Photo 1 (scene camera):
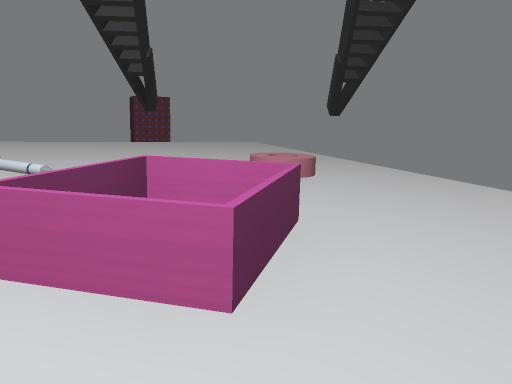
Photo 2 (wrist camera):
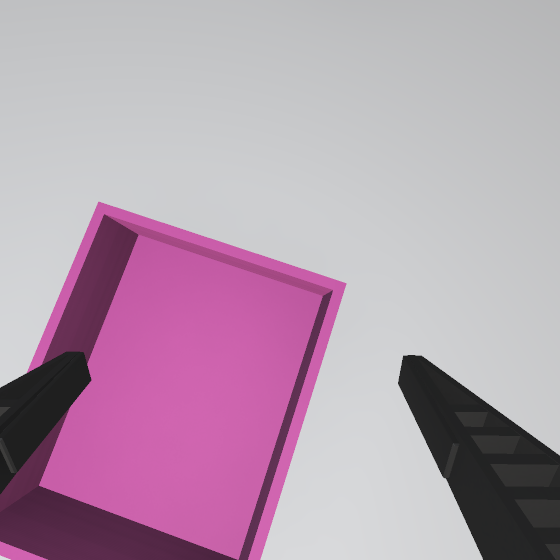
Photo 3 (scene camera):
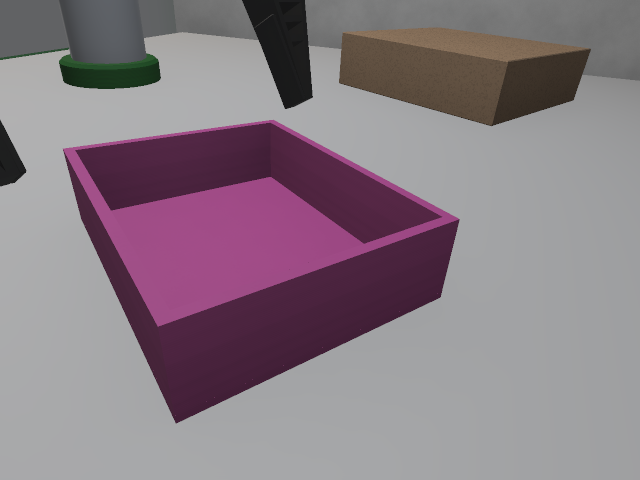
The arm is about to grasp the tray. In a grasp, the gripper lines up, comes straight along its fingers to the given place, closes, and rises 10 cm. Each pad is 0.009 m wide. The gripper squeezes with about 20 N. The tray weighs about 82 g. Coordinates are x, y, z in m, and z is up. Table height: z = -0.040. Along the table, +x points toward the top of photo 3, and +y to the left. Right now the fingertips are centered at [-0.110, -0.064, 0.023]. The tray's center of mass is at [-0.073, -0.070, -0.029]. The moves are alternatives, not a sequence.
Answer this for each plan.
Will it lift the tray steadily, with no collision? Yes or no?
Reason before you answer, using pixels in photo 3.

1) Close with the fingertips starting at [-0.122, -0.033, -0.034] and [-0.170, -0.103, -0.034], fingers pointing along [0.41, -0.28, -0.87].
Open fingertips: [100, 319] and [328, 478]
Their height above the table: 0.006 m
Way in: clear.
The fingers overlap it by 0.022 m from their tips.
They meet a corner or a slope.
That's too steep for friction to hold.
Answer: No

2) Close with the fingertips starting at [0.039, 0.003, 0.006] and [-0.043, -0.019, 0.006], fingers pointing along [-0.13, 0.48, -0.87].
Open fingertips: [142, 76] and [127, 118]
Their height above the table: 0.046 m
Way in: clear.
Between the pads: nothing. They close 0.011 m short of it.
Answer: No
